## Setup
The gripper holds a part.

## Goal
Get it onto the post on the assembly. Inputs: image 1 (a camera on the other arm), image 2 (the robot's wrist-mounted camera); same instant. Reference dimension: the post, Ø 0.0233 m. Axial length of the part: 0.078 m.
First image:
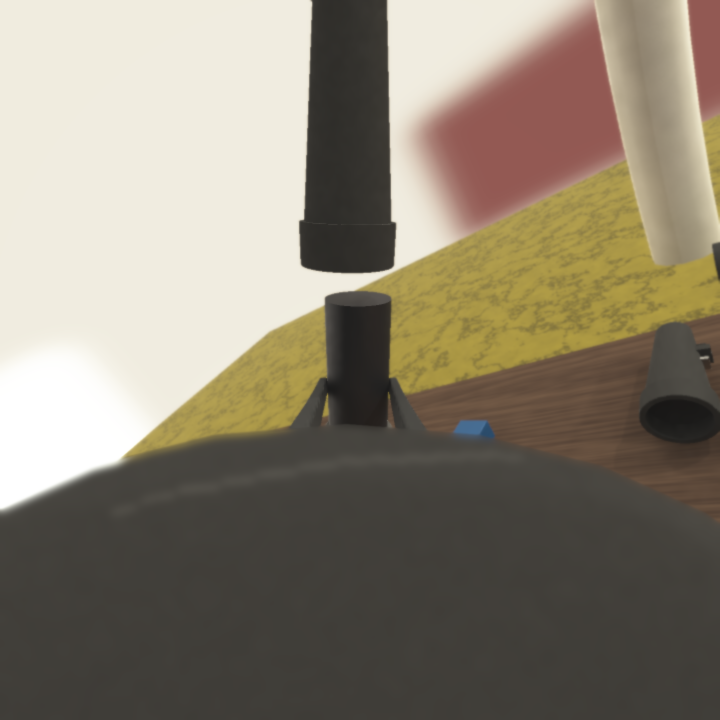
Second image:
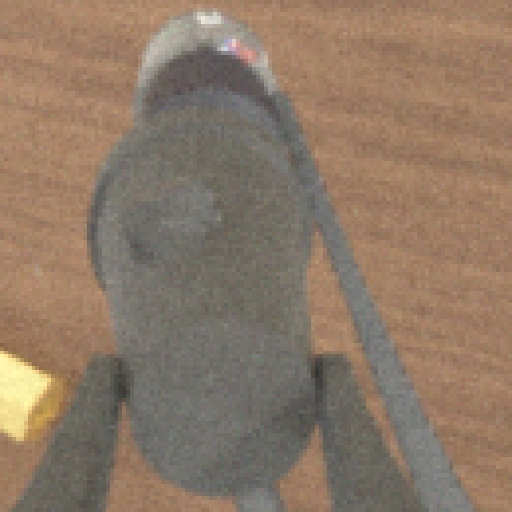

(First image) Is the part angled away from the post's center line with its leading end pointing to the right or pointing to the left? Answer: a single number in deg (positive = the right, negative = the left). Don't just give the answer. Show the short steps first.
Leading end at [347, 264]
50 mm back along its center line: [349, 77]
If it were straight, that would be at [345, 78]
The difference has a component of 3.9 px to the right
At about 3.66 px/mm, that's 3.9 / 3.66 = 1.1 mm
Its rear end leans asin(1.1 / 50) = 1° that way, so its leading end points to the left
=> -1
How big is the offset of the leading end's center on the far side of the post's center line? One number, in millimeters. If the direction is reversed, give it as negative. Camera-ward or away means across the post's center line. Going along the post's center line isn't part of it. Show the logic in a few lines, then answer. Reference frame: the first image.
Leading end at [347, 264], post at [357, 298]
Gap along the axis ≈ 11.7 mm
Pushed straight on, it lands at [348, 300]
Its miss has a component of 2.2 px nearer to the camera
Scale that way ≈ 0.68 px/mm
Offset = 2.2 / 0.68 = 3.2 mm
=> -3.2
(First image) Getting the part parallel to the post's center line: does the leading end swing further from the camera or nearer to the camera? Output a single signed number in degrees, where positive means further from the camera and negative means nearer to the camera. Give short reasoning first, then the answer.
Leading end at [347, 264]
50 mm back along its center line: [349, 77]
If it were straight, that would be at [345, 78]
The difference has a component of 1.1 px nearer to the camera
At about 1.14 px/mm, that's 1.1 / 1.14 = 1.0 mm
Its rear end leans asin(1.0 / 50) = 1° that way, so its leading end points further from the camera
=> -1
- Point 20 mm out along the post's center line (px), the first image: [357, 237]
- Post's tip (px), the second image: [210, 166]
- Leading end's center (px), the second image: [197, 212]
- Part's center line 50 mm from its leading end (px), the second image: [211, 317]
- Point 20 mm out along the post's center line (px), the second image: [212, 194]
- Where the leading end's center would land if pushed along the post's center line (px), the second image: [197, 194]
